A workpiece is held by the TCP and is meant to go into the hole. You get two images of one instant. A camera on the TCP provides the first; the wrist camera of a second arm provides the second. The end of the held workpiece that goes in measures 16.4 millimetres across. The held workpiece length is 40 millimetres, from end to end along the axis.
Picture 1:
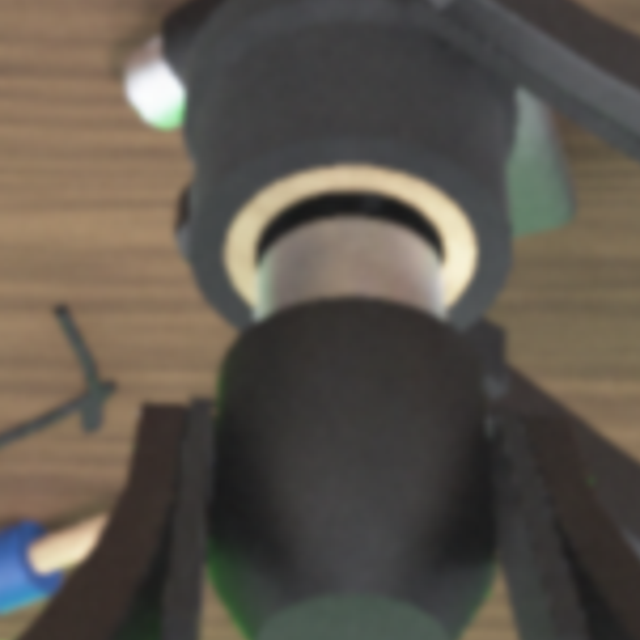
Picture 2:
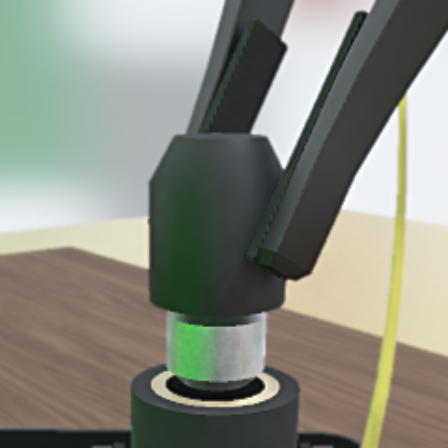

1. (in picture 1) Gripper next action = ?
It's lined up and straight, so push it straight in.
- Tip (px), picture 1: [350, 263]
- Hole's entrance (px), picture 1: [350, 256]
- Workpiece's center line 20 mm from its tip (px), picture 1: [351, 441]
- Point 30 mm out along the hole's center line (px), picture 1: [351, 533]
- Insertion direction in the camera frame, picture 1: [0.03, -0.74, 0.68]
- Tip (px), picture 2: [215, 379]
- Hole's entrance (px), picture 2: [215, 384]
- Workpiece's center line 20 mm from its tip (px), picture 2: [217, 262]
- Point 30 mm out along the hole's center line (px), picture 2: [218, 205]
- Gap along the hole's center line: 0.9 mm
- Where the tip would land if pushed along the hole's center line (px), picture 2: [215, 384]
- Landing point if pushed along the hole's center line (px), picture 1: [350, 256]
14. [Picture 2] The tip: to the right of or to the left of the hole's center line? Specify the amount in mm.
0.0 mm
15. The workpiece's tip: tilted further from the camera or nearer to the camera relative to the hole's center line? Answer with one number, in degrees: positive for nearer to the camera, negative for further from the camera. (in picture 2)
0
